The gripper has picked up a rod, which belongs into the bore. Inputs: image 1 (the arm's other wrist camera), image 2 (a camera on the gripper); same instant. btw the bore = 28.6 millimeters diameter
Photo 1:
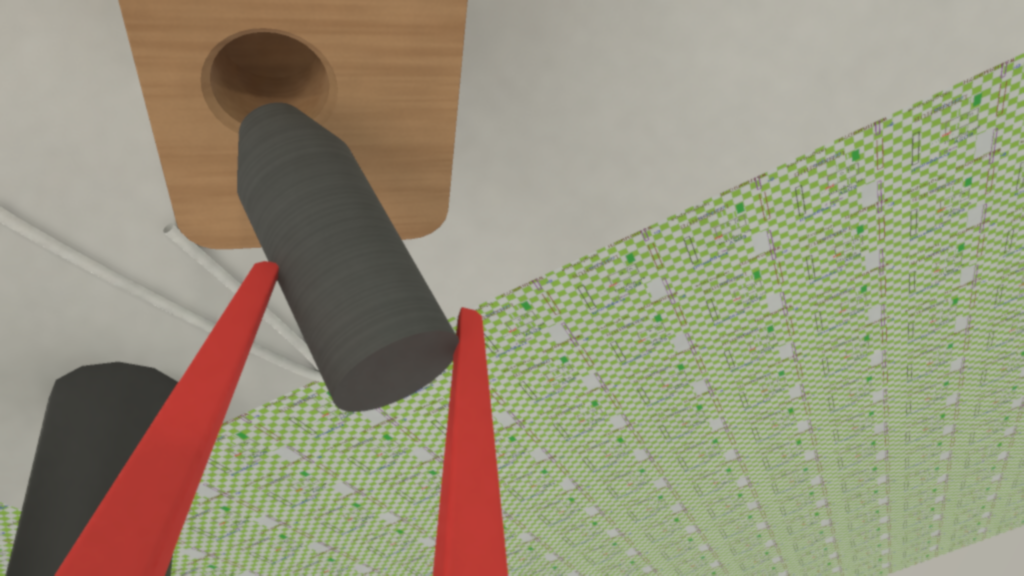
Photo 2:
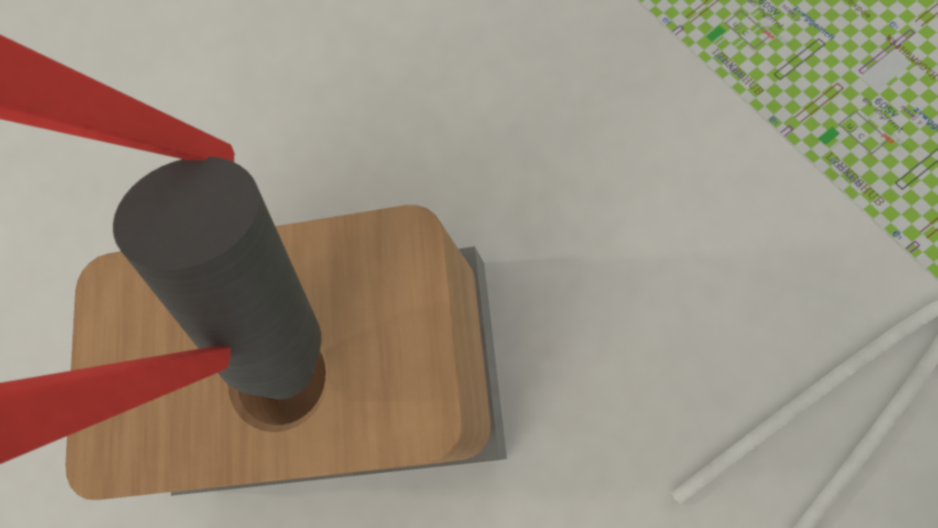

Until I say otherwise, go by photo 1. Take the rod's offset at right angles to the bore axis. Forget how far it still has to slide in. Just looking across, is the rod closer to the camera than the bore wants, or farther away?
farther away

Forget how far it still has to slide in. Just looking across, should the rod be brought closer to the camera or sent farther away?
closer

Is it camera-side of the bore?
No.

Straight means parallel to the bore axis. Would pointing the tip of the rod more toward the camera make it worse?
Yes

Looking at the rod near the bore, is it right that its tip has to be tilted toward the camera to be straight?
No

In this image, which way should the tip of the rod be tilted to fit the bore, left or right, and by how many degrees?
Right, 19 degrees

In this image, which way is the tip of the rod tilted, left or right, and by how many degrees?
Left, 19 degrees
